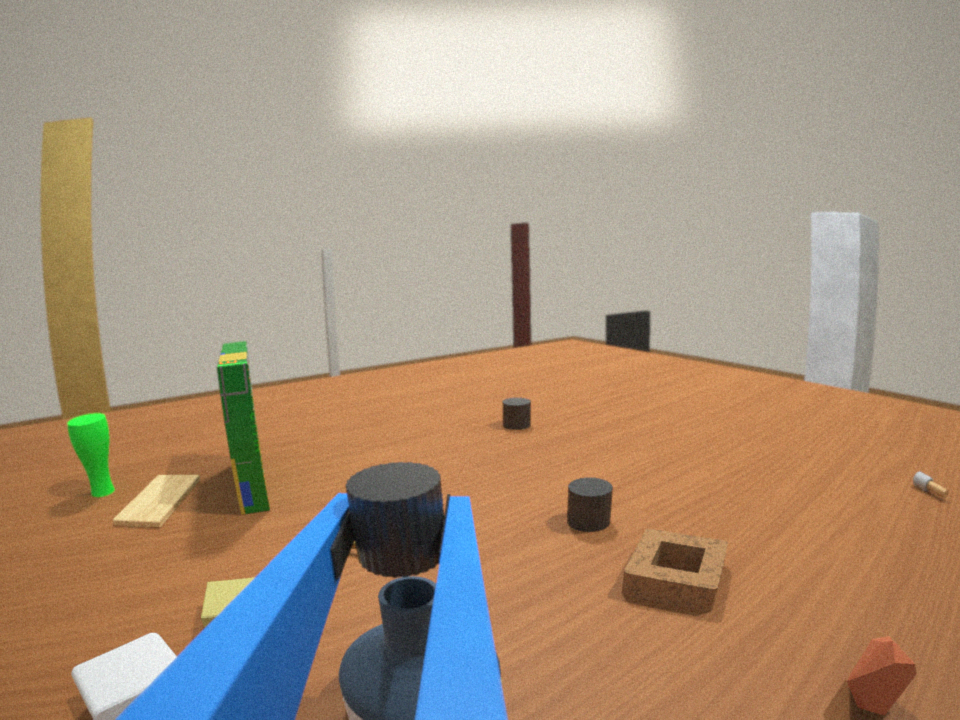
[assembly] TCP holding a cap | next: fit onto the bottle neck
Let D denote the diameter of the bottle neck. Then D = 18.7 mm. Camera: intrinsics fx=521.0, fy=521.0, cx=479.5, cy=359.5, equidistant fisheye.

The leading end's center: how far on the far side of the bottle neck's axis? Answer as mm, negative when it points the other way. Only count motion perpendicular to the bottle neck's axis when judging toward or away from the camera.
-4.1

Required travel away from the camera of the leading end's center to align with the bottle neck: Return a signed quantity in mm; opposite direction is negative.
4.1

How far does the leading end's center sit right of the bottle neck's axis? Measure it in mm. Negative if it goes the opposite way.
-0.6

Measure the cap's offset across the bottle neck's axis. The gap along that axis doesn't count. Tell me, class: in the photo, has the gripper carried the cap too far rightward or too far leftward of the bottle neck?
It has carried it too far leftward.

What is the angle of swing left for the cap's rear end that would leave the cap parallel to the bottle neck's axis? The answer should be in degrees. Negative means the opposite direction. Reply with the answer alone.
-2

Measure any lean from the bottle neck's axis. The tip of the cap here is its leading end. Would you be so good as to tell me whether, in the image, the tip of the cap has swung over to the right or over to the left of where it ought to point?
It has swung 2° over to the right.

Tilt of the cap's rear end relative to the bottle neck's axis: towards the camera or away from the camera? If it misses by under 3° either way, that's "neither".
neither

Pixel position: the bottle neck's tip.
[409, 593]

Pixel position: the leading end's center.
[402, 552]

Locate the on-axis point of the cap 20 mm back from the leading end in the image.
[393, 487]

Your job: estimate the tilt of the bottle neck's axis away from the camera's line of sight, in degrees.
54°

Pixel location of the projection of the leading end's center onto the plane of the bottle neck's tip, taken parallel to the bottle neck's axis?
[408, 601]
